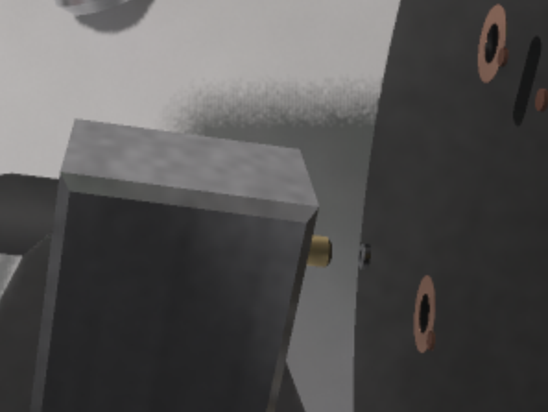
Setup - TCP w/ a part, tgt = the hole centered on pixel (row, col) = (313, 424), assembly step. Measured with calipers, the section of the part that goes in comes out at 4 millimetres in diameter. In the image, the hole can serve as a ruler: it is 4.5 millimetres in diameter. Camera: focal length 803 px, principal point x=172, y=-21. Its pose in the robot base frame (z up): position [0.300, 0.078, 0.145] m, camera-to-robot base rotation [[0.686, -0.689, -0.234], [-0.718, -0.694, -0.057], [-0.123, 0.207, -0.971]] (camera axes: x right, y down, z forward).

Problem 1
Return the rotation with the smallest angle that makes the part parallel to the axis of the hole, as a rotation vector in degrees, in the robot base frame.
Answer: [-5, -4, -1]
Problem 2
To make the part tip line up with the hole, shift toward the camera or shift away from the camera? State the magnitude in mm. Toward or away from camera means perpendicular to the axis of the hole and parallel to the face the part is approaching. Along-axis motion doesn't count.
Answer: Toward, 11.1 mm
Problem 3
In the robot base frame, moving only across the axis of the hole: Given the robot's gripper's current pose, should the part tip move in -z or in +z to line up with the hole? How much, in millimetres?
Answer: +z, 12.1 mm
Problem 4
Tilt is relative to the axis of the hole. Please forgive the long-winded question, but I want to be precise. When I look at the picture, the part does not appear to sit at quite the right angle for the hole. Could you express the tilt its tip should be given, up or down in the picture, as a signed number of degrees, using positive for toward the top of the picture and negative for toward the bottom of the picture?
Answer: -4°
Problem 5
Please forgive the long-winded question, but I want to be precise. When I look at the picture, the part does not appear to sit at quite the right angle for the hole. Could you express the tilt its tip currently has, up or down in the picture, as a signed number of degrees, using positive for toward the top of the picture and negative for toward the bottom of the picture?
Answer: +4°
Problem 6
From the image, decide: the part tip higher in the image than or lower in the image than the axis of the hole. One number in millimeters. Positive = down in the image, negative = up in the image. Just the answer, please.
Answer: -4.9
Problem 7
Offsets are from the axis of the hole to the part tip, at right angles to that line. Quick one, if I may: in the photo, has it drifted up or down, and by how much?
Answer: Up, 4.9 mm
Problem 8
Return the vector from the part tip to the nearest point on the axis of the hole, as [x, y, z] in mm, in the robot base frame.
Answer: [1.2, 0.8, 12.1]
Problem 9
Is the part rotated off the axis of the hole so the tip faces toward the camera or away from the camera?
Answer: Away
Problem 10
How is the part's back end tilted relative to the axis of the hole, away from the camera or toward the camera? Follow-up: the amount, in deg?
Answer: Toward, 5°
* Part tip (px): x=329, y=252
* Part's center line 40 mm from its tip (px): x=34, y=216
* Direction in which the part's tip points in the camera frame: [0.99, 0.13, 0.02]
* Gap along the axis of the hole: 10.2 mm
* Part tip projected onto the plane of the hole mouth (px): x=405, y=267
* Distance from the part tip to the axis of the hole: 12.2 mm
